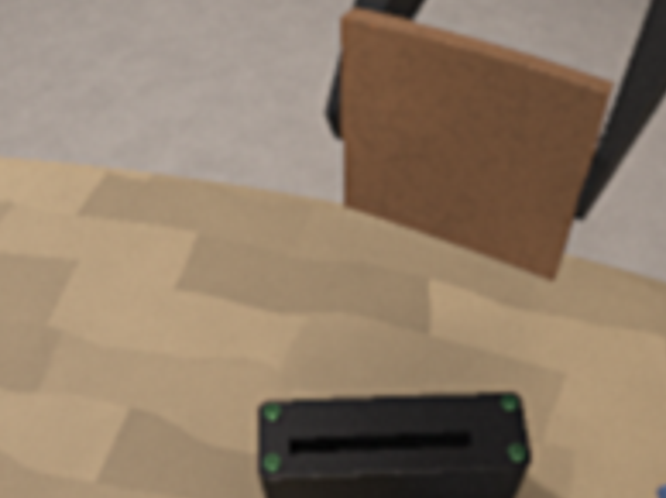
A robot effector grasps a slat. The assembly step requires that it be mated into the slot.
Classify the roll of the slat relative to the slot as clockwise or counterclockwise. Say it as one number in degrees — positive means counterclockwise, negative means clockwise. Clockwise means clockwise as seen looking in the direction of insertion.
-28.6
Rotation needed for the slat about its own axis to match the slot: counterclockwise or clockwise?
Counterclockwise
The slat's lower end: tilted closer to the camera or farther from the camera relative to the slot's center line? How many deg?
0.0°
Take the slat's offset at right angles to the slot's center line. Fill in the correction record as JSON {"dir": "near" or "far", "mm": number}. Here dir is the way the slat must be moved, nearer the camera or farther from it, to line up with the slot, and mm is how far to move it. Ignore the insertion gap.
{"dir": "near", "mm": 25.2}
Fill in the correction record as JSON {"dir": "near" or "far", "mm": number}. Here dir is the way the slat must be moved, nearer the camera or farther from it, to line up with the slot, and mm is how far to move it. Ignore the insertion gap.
{"dir": "near", "mm": 25.2}
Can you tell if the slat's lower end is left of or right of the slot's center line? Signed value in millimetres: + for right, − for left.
14.9
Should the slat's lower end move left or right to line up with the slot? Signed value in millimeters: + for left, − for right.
14.9
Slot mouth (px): (380, 442)
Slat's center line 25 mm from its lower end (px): (458, 169)
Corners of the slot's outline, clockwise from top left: (288, 438), (471, 430), (473, 447), (288, 454)
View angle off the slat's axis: 45.0°
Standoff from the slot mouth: 78.1 mm
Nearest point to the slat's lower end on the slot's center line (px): (388, 297)
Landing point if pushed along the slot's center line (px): (428, 386)
